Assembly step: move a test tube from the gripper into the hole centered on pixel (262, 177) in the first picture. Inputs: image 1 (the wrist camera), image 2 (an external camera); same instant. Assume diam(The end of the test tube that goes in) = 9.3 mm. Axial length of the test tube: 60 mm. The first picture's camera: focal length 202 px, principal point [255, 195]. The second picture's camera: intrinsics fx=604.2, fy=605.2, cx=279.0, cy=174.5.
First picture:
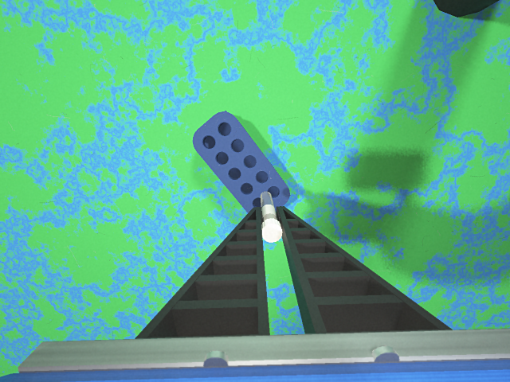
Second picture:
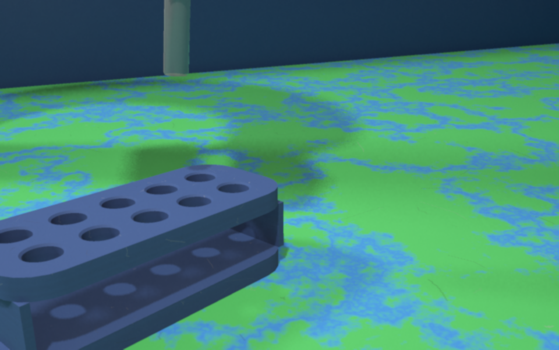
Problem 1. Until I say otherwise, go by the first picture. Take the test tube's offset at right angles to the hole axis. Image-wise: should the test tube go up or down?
Up
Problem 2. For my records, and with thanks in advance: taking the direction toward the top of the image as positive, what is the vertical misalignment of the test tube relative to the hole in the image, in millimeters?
-8 mm
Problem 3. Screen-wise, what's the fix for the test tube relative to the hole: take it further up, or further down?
Take it further up on the screen.
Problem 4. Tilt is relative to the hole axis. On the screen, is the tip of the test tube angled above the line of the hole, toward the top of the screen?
Yes
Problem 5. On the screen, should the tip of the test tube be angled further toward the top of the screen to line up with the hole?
No
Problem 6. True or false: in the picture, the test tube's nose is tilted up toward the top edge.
True
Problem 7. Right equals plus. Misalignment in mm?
2 mm
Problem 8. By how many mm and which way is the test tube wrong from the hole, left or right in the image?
2 mm right
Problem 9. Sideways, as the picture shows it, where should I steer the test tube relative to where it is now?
Further left
